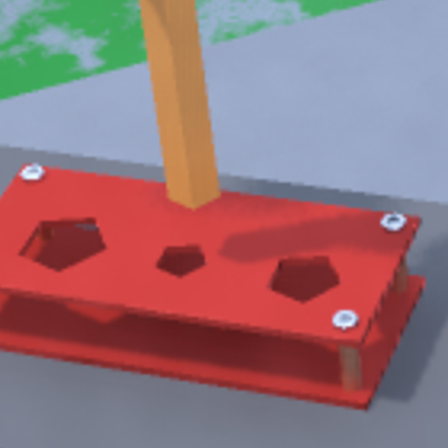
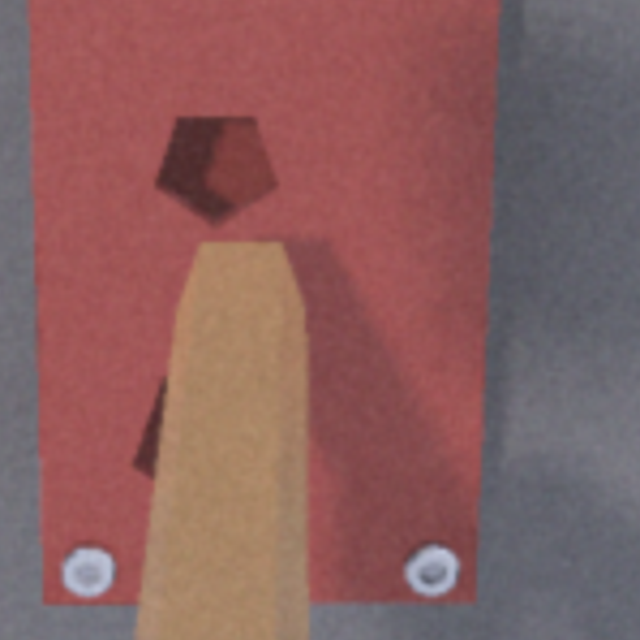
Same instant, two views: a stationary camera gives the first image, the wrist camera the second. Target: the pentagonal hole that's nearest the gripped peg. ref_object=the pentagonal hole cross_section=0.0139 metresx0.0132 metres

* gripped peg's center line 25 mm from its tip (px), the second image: [233, 420]
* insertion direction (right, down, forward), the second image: [-0.01, -0.26, 0.97]
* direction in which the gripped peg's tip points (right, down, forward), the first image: [0.10, 0.77, 0.63]

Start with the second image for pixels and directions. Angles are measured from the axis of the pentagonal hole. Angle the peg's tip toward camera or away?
away

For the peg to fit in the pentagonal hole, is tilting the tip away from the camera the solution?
Yes
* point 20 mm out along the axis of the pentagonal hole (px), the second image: [215, 240]
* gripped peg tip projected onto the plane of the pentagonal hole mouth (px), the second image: [239, 213]
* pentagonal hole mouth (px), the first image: [181, 259]
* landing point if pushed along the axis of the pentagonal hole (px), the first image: [204, 256]

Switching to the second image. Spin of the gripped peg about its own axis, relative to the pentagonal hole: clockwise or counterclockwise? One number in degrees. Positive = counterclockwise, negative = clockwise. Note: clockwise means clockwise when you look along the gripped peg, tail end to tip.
0
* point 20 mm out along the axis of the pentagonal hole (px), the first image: [171, 197]
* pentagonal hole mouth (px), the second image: [216, 167]

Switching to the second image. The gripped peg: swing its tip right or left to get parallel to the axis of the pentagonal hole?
left

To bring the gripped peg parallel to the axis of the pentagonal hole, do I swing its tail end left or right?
right
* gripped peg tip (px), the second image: [241, 292]
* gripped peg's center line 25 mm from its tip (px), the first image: [183, 113]

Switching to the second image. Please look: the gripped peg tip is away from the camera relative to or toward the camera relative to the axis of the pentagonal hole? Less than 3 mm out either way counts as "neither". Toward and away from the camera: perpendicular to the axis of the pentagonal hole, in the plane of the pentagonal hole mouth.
away
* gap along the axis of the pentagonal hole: 21 mm
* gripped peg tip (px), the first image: [195, 192]
